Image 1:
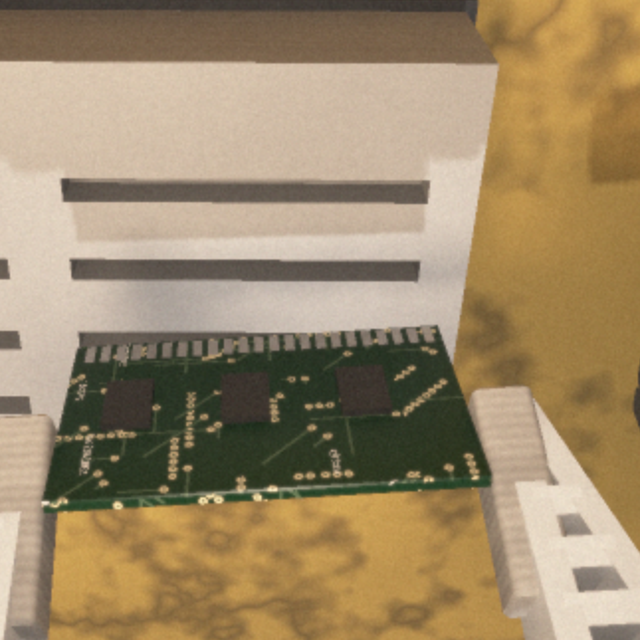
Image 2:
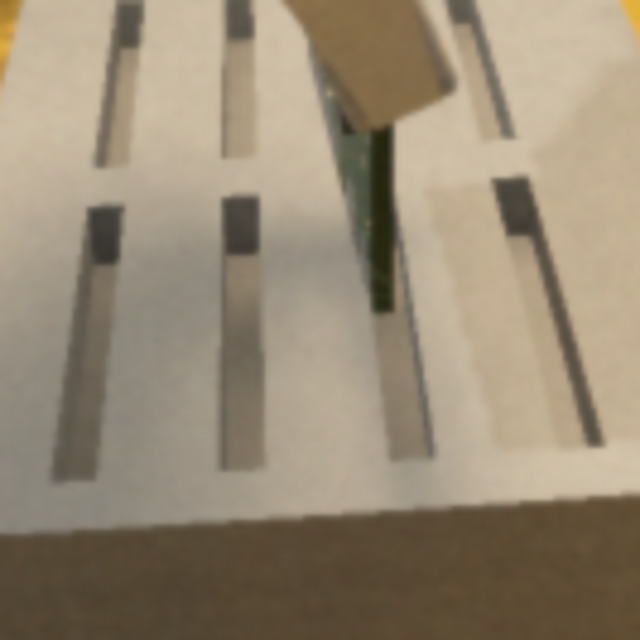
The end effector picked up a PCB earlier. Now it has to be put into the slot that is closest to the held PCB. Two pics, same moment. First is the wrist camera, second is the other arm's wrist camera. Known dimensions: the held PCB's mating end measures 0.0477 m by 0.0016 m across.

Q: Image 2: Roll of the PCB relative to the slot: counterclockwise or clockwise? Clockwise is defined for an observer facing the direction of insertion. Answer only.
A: Counterclockwise
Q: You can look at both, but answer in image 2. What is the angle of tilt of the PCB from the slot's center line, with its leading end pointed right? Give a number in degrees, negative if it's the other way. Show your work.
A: Leading end at (346, 172)
10 mm back along its center line: (344, 54)
If it were straight, that would be at (338, 53)
The difference has a component of 5.5 px right
At about 12.97 px/mm, that's 5.5 / 12.97 = 0.4 mm
Its back end leans asin(0.4 / 10) = 2° that way, so its leading end points left
Final answer: -2
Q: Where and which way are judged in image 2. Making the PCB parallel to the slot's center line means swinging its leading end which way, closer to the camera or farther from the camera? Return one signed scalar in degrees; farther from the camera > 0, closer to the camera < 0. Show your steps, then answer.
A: If it were straight, the PCB would be seen about 67° from end-on
It's seen about 65° from end-on
Its back end leans 67 - 65 = 2° closer to the camera, so its leading end points farther from the camera
Final answer: -2
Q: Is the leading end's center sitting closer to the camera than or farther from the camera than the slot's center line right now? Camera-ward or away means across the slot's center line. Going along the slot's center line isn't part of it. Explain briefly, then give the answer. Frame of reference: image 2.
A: Image 2: leading end at (346, 172), slot at (392, 306)
Image 1: leading end at (257, 340), slot at (244, 270)
Let g be the gap along the axis, d the offset away from image 2's camera, and s the offset to the right in image 2
s ≈ -3.0 mm
In image 2 it looks 10.8 mm out along the axis: 0.89 g + 0.45 d = 10.8
In image 1 it looks 1.8 mm across the axis (right is positive): -1.0 d + 0.02 s = 1.8
Solving: g = 13.1 mm, d = -1.9 mm
Final answer: Closer
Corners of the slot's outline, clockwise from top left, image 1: (69, 258), (420, 260), (418, 281), (71, 279)
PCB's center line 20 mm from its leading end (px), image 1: (263, 434)
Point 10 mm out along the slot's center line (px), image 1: (244, 308)
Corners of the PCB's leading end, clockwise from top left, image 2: (308, 61), (327, 60), (393, 311), (371, 313)
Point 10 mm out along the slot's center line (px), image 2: (386, 195)
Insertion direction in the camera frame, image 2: [0.11, 0.88, 0.46]
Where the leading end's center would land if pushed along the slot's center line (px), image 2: (355, 319)
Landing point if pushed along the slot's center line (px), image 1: (257, 288)
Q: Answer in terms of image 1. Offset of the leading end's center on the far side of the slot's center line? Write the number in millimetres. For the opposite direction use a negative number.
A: +3.1
